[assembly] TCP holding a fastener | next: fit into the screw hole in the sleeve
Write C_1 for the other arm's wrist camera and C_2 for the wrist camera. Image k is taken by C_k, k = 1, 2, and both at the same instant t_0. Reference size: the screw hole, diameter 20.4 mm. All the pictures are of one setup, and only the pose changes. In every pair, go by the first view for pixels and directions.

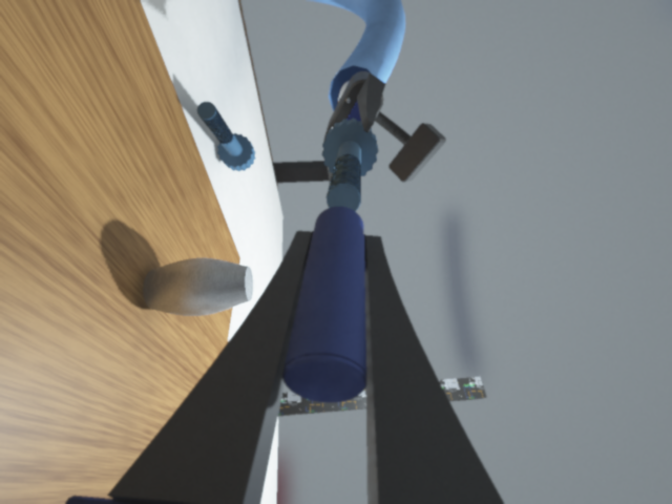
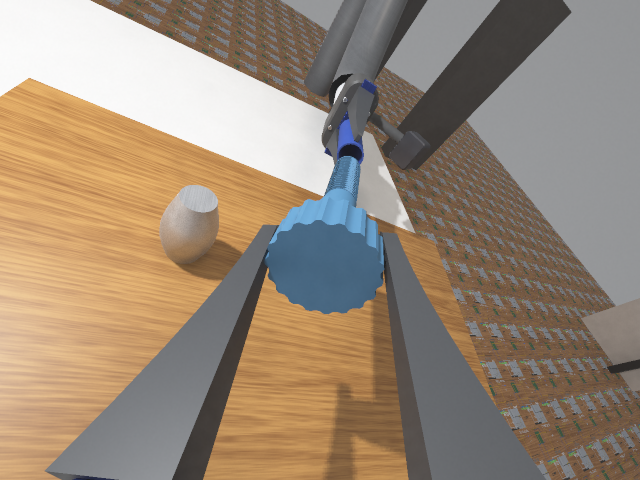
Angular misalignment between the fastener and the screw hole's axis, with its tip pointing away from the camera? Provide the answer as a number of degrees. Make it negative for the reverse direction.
-6

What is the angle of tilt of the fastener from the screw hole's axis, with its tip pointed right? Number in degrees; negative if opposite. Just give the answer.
-1

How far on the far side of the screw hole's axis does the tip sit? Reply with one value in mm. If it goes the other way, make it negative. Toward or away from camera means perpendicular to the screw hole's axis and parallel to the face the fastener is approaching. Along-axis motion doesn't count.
3.0
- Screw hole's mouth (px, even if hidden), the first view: [339, 227]
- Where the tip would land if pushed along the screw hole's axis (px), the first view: [340, 233]

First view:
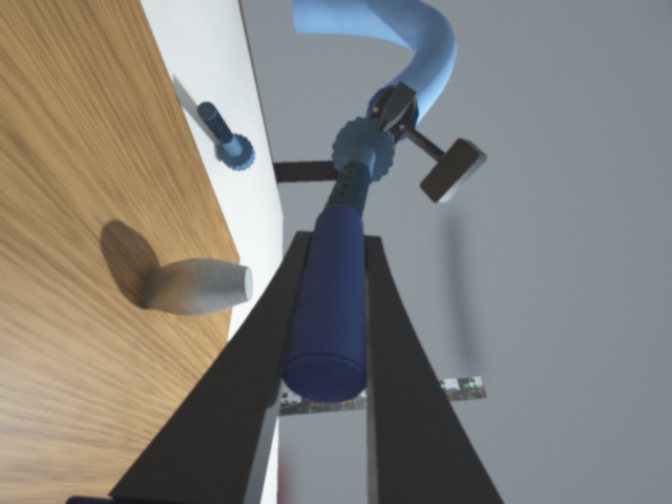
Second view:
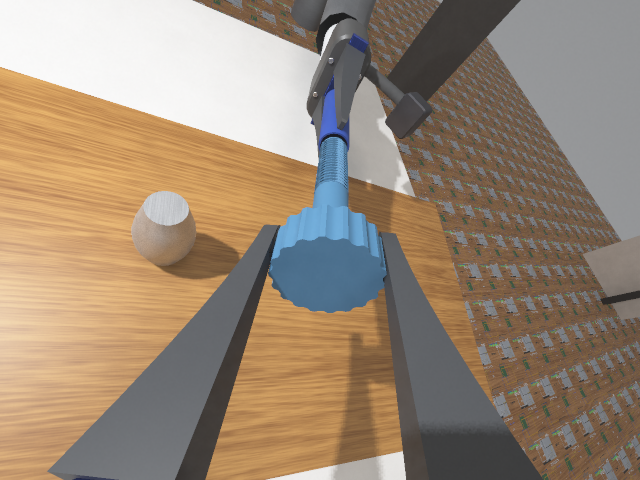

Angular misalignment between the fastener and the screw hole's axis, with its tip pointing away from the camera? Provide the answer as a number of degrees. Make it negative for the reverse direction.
-2

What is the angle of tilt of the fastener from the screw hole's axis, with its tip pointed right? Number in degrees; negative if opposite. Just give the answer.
-7

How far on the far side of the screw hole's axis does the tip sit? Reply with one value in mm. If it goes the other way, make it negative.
0.0
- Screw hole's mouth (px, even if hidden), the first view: [339, 227]
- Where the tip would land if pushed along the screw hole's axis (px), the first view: [339, 227]

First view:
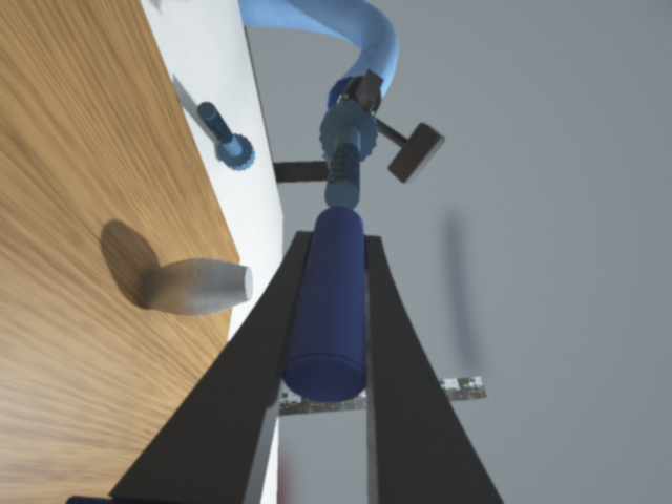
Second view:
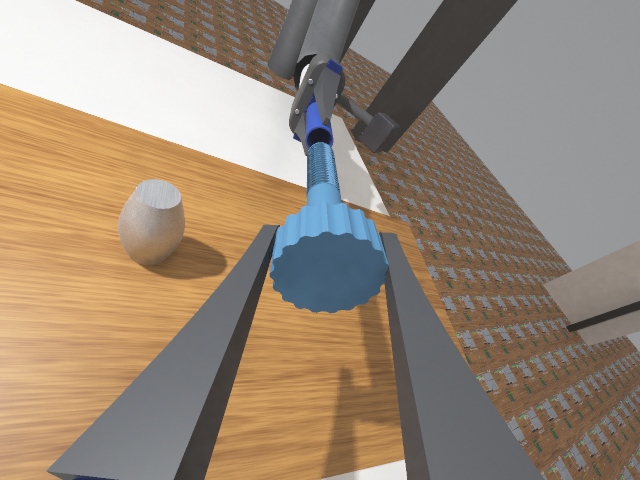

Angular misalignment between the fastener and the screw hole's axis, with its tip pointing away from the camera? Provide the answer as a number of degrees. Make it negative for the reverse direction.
0

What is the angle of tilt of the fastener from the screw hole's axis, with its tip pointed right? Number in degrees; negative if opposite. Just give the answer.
0

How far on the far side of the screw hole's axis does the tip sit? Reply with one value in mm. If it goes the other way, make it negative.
-0.1
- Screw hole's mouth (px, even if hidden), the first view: [339, 227]
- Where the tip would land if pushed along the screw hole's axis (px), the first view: [339, 227]

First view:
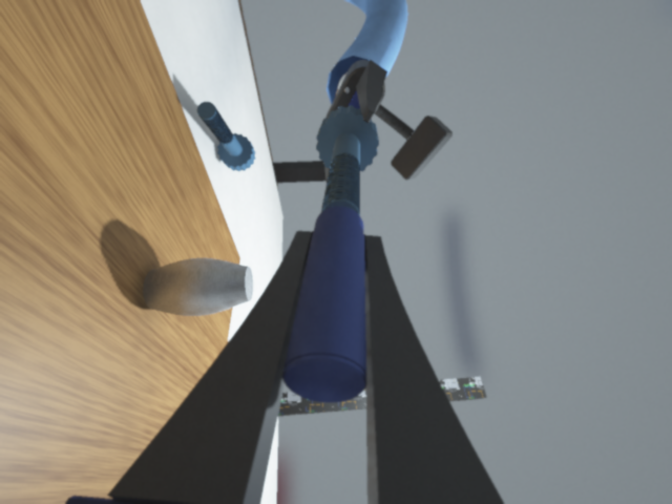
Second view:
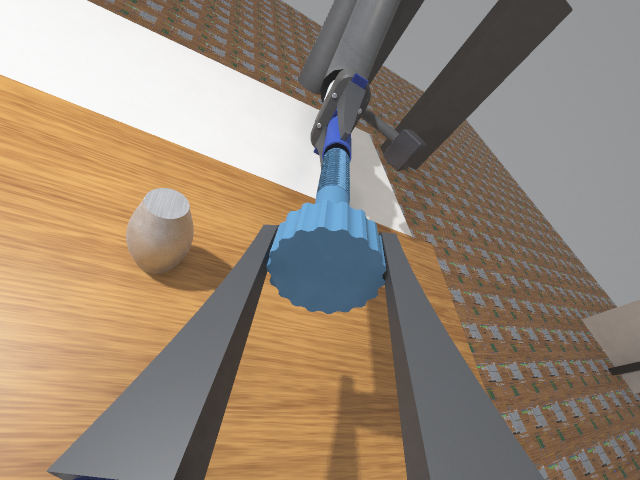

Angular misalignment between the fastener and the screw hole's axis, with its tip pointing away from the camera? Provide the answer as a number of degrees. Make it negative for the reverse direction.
0

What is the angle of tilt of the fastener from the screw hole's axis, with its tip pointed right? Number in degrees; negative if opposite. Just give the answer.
0

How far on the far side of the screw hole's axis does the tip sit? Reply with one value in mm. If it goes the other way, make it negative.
0.0
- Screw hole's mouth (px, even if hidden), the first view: [339, 227]
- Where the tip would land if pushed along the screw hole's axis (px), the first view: [339, 227]
